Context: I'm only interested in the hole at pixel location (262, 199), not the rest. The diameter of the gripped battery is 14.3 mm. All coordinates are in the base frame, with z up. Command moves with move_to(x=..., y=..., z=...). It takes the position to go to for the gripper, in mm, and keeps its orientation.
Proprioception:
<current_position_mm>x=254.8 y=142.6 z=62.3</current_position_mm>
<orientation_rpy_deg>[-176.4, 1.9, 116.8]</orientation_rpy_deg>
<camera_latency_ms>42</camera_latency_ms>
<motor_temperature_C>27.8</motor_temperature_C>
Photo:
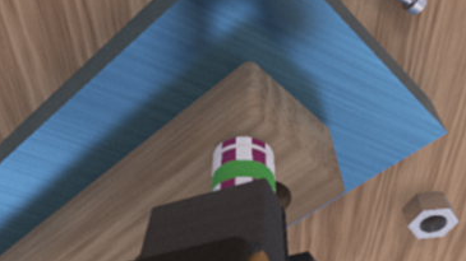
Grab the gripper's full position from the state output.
x=254.8 y=142.6 z=62.3
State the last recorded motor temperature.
27.8 C
